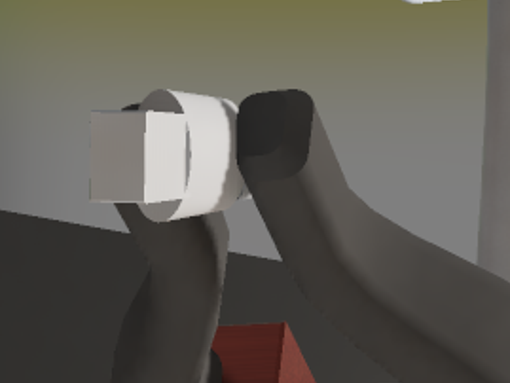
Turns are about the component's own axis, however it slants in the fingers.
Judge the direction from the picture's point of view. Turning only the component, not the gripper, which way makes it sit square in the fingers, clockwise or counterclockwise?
Counterclockwise
